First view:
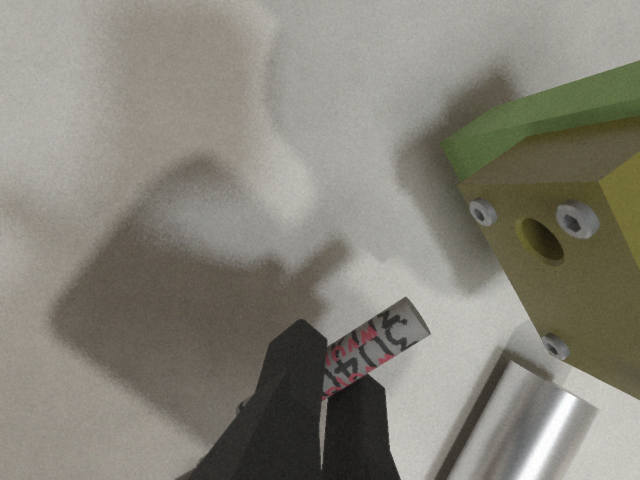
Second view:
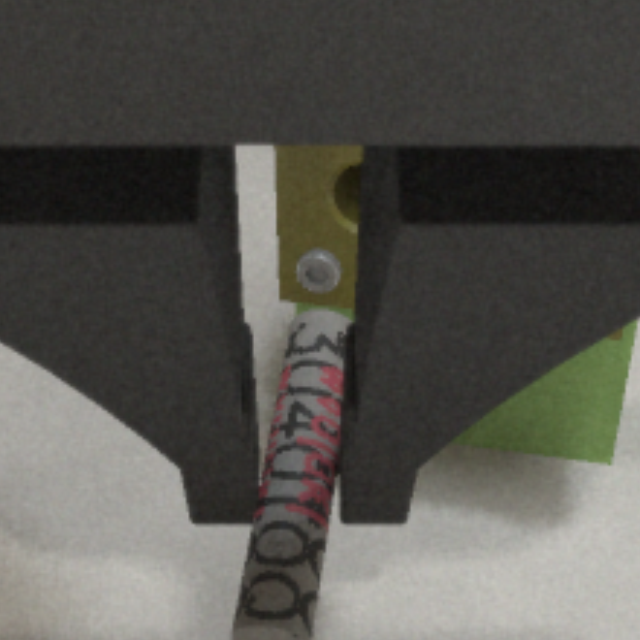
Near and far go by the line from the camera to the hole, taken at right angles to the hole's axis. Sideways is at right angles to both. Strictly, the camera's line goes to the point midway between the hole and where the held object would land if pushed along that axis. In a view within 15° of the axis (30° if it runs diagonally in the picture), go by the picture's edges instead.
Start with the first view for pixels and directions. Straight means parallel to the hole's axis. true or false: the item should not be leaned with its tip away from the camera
false
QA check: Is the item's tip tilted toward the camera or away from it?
The tip is tilted 18° toward the camera.
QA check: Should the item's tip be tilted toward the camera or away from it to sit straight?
The tip should be tilted 18° away from the camera.
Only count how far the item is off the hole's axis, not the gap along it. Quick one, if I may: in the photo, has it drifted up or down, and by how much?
Up, 2.0 mm
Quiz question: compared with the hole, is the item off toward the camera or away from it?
Away from it
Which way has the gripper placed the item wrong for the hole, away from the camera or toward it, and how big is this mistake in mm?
Away from the camera, 3.8 mm.
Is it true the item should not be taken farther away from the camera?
Yes
